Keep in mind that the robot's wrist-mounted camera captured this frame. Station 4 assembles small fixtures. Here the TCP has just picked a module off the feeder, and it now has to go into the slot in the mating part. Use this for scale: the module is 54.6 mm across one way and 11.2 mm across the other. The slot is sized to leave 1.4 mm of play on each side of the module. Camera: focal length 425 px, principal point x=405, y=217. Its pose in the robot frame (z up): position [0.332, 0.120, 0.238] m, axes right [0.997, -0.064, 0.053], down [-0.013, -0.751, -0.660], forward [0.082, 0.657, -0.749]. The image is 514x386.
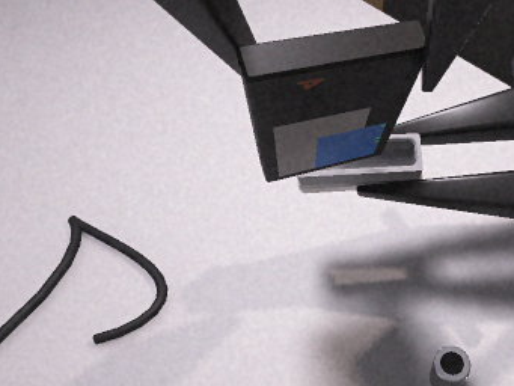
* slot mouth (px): x=359, y=154
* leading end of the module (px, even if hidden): x=323, y=157
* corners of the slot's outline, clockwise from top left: x=301, y=144, x=414, y=139, x=416, y=164, x=301, y=170
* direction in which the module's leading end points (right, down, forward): [-0.24, 0.26, 0.94]
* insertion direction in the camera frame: [-0.08, 0.24, 0.97]
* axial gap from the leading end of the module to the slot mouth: 18 mm
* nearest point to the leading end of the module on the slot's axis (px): x=358, y=139
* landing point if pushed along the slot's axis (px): x=327, y=171
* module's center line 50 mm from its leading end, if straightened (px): x=308, y=102
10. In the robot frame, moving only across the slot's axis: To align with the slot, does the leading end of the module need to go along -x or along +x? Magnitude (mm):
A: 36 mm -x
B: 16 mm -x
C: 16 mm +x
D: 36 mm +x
C
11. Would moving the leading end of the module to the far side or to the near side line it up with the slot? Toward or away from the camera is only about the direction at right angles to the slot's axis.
far side
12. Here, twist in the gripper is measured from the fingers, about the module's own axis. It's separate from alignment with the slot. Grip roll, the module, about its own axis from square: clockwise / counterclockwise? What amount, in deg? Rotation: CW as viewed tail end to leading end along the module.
counterclockwise, 21.2°
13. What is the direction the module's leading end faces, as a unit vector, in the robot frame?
[-0.16, 0.44, -0.88]
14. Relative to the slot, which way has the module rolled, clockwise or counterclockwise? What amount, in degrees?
counterclockwise, 15.1°
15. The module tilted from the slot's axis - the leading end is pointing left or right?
left
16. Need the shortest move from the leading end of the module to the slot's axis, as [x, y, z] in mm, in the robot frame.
[15.8, 7.9, 4.0]
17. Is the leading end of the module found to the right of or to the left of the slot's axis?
left
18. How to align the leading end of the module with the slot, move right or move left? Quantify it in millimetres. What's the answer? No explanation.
right, 17 mm
